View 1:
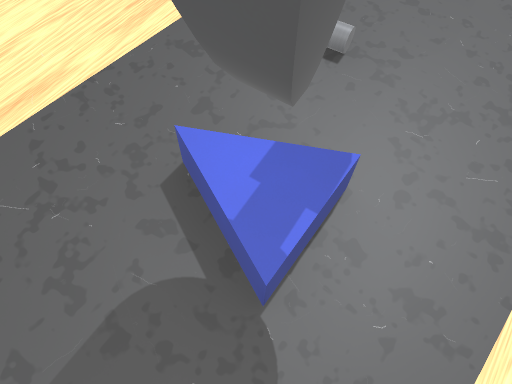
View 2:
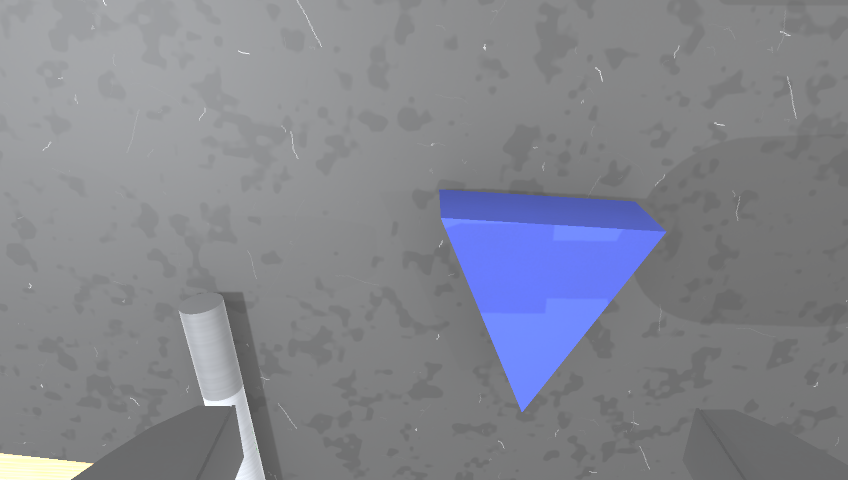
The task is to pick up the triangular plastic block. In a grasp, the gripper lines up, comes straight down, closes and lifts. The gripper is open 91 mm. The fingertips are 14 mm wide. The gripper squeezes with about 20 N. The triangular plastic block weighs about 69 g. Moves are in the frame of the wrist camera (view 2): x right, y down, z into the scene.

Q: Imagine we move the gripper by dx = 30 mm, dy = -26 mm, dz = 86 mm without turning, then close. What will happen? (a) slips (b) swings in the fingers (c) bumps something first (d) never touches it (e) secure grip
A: e

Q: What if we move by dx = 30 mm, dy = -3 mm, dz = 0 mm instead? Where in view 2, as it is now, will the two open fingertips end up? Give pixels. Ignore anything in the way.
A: [389, 418] and [839, 421]

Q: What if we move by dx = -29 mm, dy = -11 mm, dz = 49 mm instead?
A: [199, 335] and [508, 337]
